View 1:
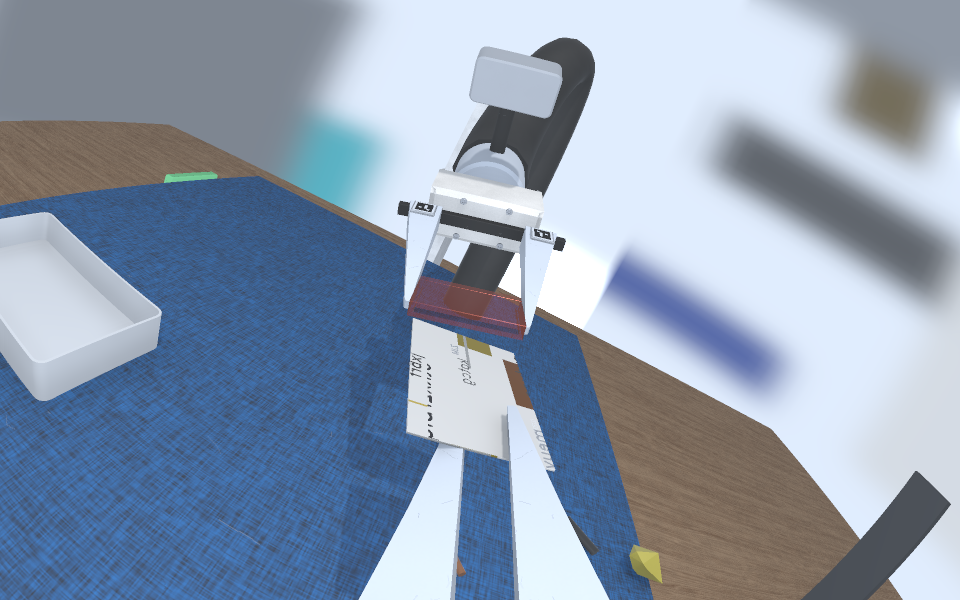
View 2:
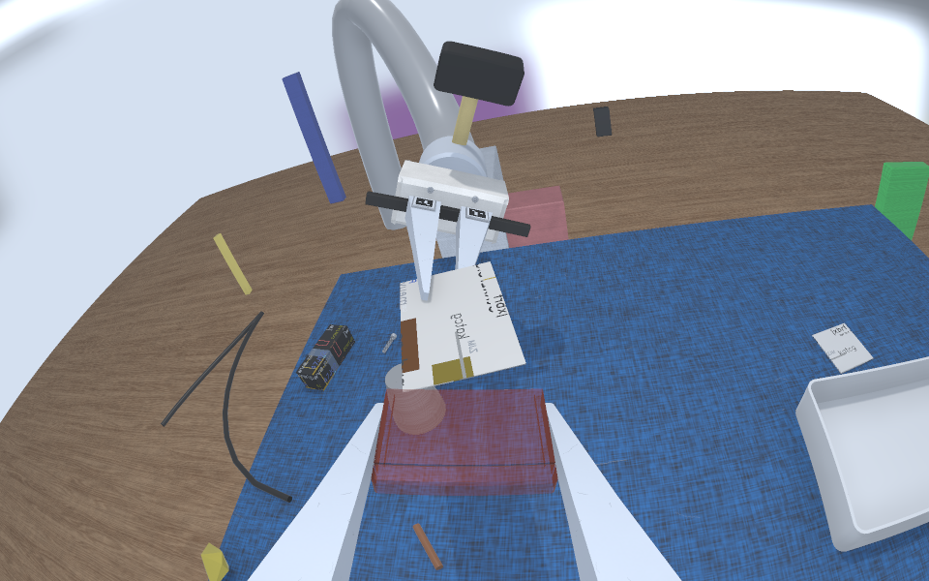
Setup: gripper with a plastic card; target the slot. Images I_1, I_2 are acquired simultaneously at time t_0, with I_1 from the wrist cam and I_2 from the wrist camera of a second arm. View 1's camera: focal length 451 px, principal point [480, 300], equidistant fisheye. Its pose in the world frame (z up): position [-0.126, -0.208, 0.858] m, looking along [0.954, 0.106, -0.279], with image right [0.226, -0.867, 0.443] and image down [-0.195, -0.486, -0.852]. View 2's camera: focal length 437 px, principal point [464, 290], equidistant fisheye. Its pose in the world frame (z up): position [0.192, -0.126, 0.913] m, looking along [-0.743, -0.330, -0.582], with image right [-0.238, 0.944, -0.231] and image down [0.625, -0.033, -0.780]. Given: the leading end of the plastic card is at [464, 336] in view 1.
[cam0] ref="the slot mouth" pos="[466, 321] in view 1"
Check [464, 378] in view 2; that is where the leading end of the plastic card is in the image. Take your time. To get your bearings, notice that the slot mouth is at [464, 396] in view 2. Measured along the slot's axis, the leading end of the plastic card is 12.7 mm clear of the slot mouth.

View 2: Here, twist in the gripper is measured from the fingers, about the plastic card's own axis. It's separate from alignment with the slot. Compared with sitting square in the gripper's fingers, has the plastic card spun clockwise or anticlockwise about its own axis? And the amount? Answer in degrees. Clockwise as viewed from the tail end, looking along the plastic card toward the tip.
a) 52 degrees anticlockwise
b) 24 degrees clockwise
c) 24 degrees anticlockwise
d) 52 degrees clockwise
b
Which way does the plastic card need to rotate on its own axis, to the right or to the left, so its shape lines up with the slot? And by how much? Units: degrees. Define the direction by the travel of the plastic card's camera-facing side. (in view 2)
11 degrees right
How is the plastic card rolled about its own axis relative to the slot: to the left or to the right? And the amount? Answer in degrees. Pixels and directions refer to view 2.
11 degrees left
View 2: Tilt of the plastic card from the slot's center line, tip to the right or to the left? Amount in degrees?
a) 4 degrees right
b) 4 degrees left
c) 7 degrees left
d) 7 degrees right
d
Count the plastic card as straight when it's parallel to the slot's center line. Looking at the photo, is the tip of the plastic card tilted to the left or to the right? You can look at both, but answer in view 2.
To the right.
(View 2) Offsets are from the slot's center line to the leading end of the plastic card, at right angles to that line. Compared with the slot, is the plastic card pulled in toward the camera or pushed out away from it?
Pushed out
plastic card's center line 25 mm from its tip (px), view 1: [468, 362]
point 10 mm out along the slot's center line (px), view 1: [465, 329]
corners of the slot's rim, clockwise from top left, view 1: [413, 306], [519, 330], [518, 334], [413, 311]
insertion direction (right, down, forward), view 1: [0.02, -0.35, 0.94]
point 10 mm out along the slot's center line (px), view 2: [464, 378]
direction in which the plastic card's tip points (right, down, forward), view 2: [0.13, 0.55, -0.82]
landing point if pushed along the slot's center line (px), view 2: [464, 401]
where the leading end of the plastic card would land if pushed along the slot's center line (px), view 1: [465, 326]
